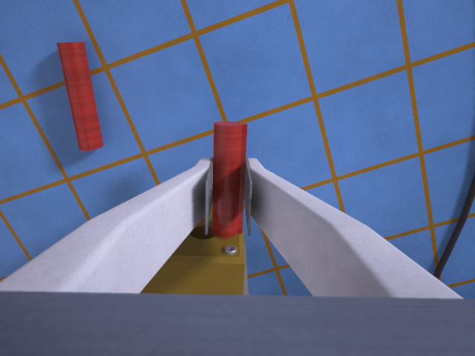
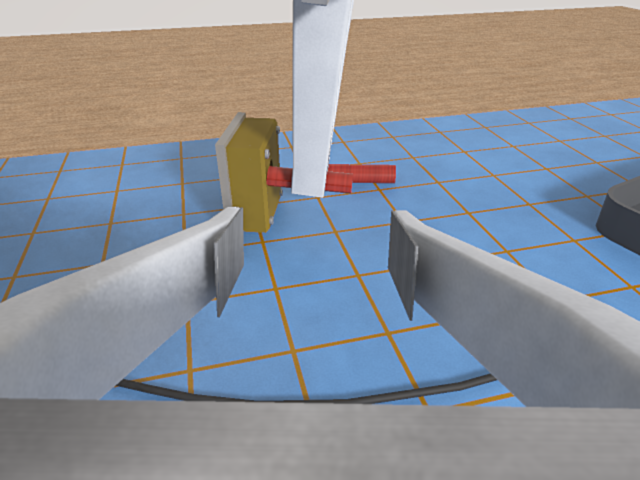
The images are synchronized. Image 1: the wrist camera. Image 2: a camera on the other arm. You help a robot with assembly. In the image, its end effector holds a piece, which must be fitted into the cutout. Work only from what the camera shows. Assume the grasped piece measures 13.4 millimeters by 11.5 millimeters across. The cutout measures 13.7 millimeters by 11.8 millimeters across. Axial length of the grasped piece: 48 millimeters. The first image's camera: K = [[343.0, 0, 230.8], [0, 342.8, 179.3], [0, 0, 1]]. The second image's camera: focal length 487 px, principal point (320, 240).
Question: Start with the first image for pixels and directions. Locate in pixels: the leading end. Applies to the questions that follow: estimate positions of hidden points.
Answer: (225, 231)

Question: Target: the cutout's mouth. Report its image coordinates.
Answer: (203, 231)

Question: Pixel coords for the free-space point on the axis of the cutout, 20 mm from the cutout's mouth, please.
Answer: (203, 190)

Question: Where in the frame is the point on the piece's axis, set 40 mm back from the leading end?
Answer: (227, 143)

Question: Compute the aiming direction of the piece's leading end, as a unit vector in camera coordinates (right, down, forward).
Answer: [-0.03, 0.95, 0.32]

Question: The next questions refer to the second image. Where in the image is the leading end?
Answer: (269, 176)

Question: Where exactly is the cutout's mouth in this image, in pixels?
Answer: (271, 169)

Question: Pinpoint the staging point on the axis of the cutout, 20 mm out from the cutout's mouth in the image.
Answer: (304, 170)

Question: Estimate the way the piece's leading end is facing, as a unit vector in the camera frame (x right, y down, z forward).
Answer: [-0.99, -0.10, 0.06]

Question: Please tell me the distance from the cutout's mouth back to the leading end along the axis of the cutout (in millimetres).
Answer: 0 mm

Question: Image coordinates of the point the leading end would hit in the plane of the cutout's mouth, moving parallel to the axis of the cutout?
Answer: (268, 176)

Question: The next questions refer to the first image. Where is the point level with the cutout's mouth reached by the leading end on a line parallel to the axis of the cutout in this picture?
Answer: (225, 232)

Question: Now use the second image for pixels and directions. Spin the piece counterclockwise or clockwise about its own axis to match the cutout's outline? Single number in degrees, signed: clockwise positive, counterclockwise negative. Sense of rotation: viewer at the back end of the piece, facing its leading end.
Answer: 0

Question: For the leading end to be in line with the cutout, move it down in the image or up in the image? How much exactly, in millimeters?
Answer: Up, 4 mm

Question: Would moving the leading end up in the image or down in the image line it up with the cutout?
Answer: Up

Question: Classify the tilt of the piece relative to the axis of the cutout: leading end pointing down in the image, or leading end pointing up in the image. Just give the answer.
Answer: Up

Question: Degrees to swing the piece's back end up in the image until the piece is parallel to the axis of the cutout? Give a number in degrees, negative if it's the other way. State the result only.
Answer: +3

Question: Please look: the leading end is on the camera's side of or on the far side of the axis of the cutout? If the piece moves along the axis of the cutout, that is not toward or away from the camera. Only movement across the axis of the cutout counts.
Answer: Camera's side
